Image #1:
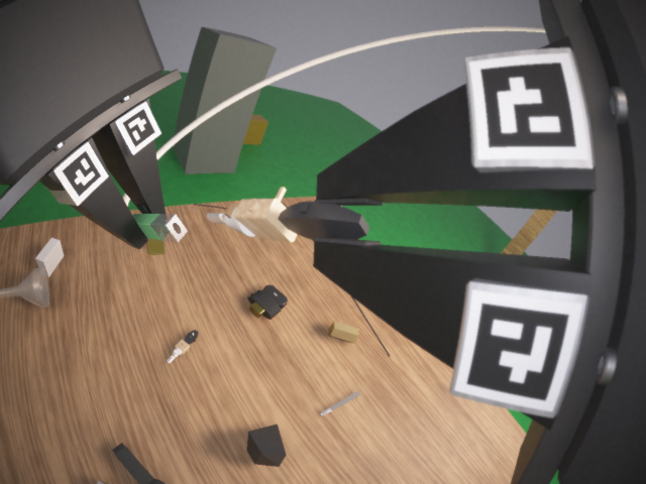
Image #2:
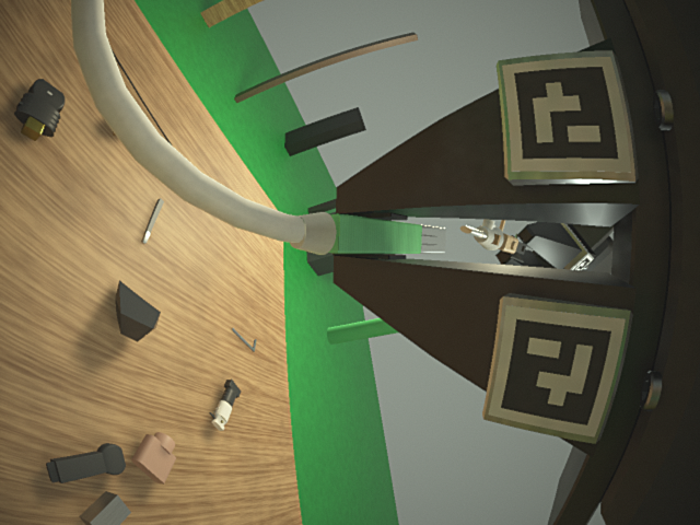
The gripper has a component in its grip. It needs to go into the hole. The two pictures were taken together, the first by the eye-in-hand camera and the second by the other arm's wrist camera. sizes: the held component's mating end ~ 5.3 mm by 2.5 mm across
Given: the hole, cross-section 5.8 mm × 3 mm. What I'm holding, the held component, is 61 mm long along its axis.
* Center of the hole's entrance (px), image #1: (177, 228)
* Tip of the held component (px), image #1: (211, 218)
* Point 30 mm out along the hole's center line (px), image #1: (224, 232)
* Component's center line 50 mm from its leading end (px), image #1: (325, 223)
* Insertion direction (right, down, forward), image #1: [-0.88, -0.07, 0.46]
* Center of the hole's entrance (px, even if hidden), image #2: (431, 240)
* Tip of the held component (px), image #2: (465, 229)
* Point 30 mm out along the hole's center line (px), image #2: (470, 243)
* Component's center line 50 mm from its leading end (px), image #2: (513, 245)
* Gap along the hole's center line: 20.3 mm
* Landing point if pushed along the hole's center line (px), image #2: (437, 224)
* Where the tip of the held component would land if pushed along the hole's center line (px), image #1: (181, 217)
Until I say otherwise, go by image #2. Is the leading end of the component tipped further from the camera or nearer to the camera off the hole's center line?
Further
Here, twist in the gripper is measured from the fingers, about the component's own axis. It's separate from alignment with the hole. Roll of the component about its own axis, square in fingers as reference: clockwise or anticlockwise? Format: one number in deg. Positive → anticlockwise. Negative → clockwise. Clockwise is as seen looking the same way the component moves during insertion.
-31
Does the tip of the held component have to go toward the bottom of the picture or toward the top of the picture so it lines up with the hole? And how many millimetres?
Down, 4.7 mm
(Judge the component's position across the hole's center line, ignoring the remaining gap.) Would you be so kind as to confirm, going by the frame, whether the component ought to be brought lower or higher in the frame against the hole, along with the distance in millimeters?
Lower, 4.7 mm
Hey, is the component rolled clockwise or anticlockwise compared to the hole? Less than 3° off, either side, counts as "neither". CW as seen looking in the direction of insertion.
Anticlockwise
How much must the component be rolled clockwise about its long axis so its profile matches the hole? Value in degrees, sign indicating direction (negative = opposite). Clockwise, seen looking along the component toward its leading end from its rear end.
15
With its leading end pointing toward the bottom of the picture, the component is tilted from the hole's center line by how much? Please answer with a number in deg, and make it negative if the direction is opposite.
-4
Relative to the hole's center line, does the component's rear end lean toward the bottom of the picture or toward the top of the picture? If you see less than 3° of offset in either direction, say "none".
Down
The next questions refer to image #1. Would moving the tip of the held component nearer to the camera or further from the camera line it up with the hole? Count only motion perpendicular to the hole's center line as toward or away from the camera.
Nearer
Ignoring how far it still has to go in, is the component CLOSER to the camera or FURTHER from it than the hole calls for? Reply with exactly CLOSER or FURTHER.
FURTHER
